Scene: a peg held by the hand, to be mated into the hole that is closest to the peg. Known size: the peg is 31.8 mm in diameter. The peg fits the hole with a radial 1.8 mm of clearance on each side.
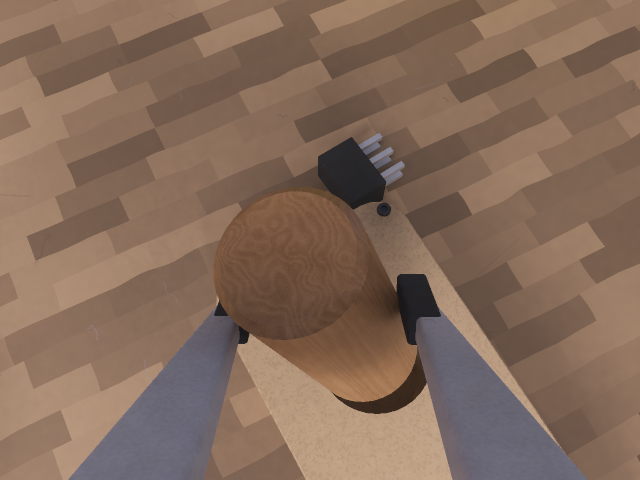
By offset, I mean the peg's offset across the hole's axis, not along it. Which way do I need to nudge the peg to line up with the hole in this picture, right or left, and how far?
Right, 4.1 mm
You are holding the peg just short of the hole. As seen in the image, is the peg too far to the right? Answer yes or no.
No
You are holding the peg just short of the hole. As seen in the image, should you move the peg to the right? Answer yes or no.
Yes
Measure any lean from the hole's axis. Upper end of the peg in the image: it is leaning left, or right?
left
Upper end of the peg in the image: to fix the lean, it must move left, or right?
right
